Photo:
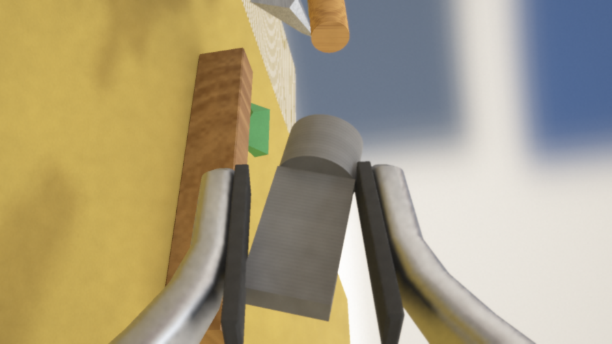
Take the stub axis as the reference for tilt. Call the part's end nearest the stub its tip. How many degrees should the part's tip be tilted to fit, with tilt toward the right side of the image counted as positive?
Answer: -14°

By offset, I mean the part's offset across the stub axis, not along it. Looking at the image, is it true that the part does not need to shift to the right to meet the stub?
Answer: No

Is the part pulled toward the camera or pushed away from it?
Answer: pushed

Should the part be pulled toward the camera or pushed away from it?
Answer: pulled

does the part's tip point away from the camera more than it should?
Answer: yes

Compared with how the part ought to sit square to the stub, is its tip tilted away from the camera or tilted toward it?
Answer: Away from the camera
